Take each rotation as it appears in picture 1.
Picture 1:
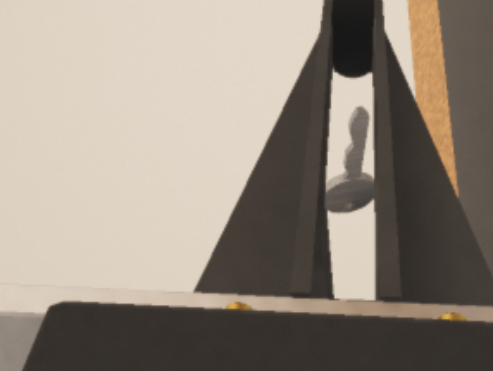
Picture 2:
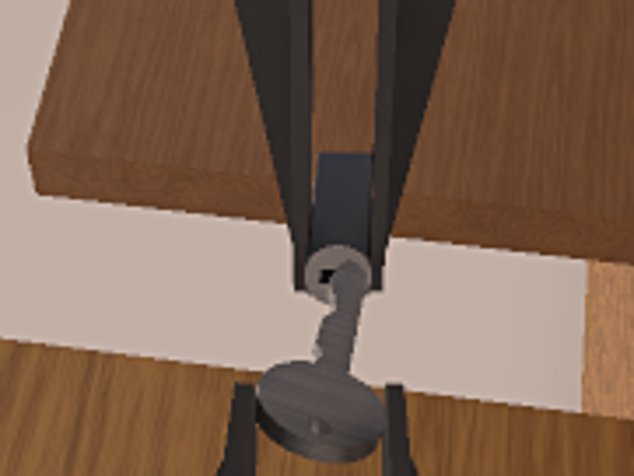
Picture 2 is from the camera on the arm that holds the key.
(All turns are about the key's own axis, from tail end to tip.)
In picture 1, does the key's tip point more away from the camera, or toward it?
toward
